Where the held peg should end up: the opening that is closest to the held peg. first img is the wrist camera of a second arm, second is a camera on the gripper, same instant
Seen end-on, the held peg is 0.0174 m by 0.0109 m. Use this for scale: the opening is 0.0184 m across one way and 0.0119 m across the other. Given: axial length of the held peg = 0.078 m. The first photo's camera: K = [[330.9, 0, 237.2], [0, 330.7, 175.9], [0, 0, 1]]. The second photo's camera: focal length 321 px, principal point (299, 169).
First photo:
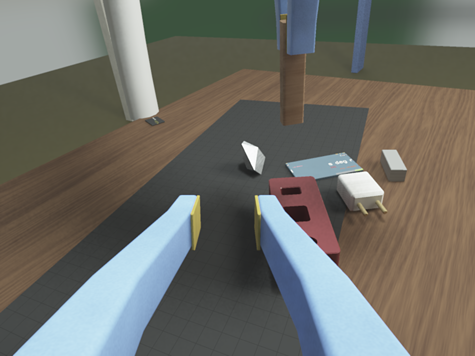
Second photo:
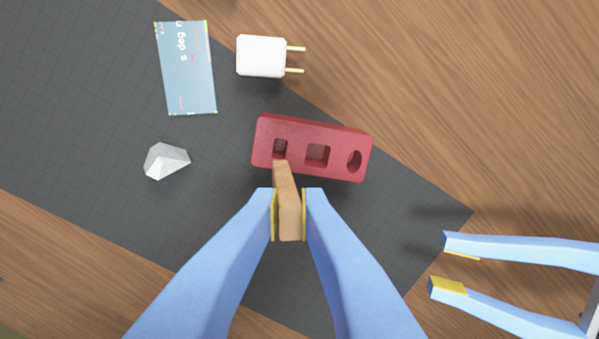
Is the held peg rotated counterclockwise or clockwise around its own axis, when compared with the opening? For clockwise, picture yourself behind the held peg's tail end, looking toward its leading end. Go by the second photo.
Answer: Counterclockwise
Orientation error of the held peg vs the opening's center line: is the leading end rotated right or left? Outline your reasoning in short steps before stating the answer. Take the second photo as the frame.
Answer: Leading end at (280, 172)
50 mm back along its center line: (286, 200)
If it were straight, that would be at (280, 199)
The difference has a component of 5.7 px right
At about 1.85 px/mm, that's 5.7 / 1.85 = 3.1 mm
Its tail end leans asin(3.1 / 50) = 4° that way, so its leading end points left
So: Left
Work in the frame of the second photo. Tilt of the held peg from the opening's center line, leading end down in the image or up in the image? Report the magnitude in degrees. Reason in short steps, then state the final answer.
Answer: Leading end at (280, 172)
50 mm back along its center line: (286, 200)
If it were straight, that would be at (280, 199)
The difference has a component of 1.1 px down in the image
At about 1.72 px/mm, that's 1.1 / 1.72 = 0.6 mm
Its tail end leans asin(0.6 / 50) = 1° that way, so its leading end points up in the image
So: Up, 1 degree
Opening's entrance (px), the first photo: (290, 190)
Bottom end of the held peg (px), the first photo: (291, 121)
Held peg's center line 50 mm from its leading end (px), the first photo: (292, 60)
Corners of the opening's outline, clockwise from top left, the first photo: (280, 187), (299, 186), (301, 193), (281, 194)
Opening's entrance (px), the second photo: (279, 149)
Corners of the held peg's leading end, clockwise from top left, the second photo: (271, 160), (287, 159), (288, 183), (272, 184)
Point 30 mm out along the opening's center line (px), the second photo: (279, 157)
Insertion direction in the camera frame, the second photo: [-0.06, -0.28, 0.96]
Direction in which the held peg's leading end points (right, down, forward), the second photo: [-0.12, -0.29, 0.95]
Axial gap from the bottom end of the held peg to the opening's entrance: 70.3 mm
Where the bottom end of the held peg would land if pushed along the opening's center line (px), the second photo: (279, 149)
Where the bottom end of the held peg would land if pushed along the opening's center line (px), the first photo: (290, 190)
